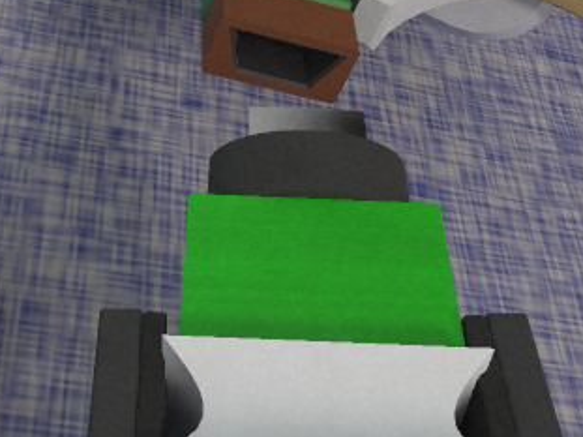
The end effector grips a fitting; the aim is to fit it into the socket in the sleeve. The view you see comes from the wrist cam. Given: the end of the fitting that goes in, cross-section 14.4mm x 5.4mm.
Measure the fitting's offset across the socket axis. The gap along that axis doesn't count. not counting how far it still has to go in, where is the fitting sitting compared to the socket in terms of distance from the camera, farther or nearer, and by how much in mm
farther, 1.2 mm

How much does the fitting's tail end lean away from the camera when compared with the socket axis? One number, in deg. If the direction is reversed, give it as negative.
-1

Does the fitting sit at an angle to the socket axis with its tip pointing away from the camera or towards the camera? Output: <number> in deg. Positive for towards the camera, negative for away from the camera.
-1

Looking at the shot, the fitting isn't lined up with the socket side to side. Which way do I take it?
Left

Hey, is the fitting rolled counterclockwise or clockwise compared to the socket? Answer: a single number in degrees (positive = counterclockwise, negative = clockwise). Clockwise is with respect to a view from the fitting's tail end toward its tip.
+16

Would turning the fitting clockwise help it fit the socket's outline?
Yes.

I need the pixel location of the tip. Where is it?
[304, 123]

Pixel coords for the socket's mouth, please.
[280, 61]

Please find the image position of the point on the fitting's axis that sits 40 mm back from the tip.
[318, 390]

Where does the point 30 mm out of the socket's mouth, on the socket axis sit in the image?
[293, 226]

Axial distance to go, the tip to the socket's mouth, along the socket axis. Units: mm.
11.4 mm

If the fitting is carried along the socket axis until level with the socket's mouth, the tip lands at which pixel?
[298, 67]

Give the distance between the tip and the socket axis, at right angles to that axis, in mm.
2.7 mm

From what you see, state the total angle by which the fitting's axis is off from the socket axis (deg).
2°
